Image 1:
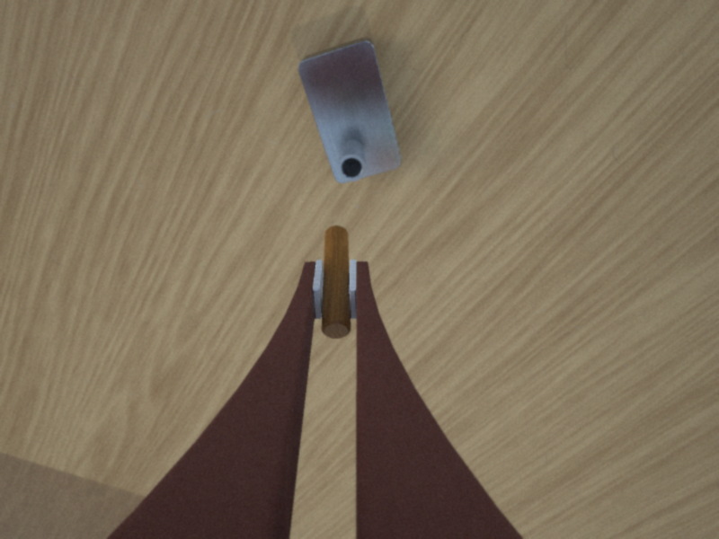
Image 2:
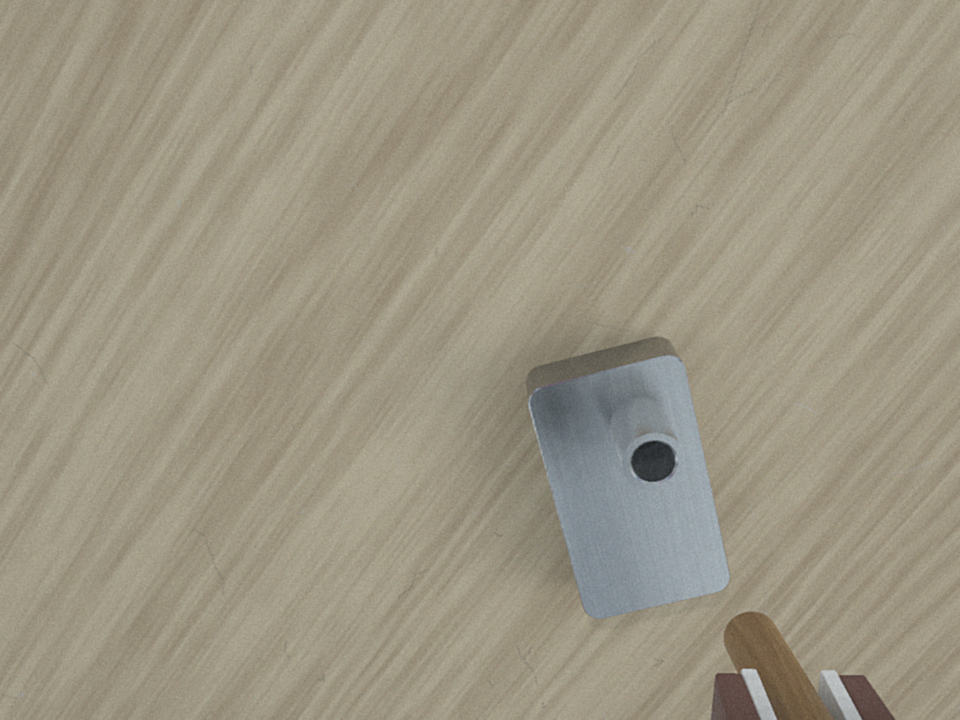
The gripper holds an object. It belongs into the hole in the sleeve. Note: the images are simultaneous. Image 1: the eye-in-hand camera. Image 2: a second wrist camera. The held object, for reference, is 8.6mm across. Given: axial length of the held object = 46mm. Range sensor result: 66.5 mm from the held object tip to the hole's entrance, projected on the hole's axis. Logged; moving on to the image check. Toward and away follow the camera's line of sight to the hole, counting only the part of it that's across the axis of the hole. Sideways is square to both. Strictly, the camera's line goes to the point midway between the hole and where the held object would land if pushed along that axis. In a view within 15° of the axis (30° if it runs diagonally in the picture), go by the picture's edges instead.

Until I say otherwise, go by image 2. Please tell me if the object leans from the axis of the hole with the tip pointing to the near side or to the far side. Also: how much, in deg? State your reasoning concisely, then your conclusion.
Tip at [749, 635]
20 mm back along its center line: [781, 693]
If it were straight, that would be at [784, 715]
The difference has a component of 19.6 px to the near side
At about 6.01 px/mm, that's 19.6 / 6.01 = 3.3 mm
Its back end leans asin(3.3 / 20) = 9° that way, so its tip points to the far side
Final answer: Far side, 9°
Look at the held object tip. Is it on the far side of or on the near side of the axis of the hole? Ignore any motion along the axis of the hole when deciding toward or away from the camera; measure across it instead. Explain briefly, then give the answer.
Image 2: tip at [749, 635], hole at [653, 462]
Image 1: tip at [336, 233], hole at [351, 168]
Let g be the gap along the axis, d the offset away from image 2's camera, and s the offset to the right in image 2
s ≈ 4.3 mm
In image 2 it looks 30.5 mm out along the axis: 0.43 g + 0.9 d - 0.02 s = 30.5
In image 1 it looks 23.5 mm out along the axis: 0.36 g - 0.84 d + 0.42 s = 23.5
Solving: g = 66.0 mm, d = 2.5 mm
Final answer: Far side
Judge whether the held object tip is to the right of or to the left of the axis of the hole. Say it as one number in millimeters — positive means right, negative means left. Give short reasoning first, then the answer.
Tip at [749, 635], hole at [653, 462]
Gap along the axis ≈ 66.5 mm
Pushed straight in, it lands at [676, 464]
Its miss has a component of 19.9 px right
Scale that way ≈ 4.62 px/mm
Offset = 19.9 / 4.62 = 4.3 mm
Final answer: 4.3
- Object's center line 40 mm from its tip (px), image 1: [336, 316]
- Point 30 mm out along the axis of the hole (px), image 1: [351, 193]
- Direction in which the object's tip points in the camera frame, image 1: [-0.04, -0.68, 0.73]
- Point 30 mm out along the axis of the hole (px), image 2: [678, 525]
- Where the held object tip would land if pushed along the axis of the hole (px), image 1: [341, 167]
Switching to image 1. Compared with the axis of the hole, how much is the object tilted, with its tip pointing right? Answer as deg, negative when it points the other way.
-2
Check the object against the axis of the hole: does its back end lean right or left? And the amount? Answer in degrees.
Right, 2°
